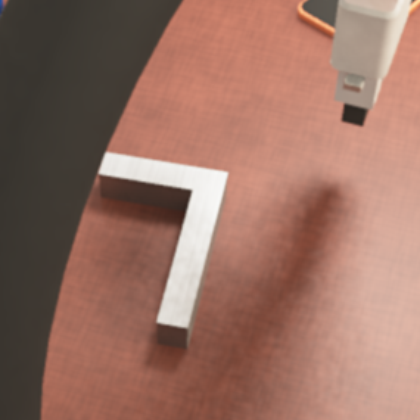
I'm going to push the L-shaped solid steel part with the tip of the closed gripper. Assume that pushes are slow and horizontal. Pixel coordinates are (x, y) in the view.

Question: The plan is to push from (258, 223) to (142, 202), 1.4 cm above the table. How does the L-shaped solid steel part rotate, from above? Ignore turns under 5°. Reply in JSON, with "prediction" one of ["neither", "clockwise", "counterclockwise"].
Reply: {"prediction": "counterclockwise"}

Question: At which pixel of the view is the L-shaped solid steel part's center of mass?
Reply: (178, 230)
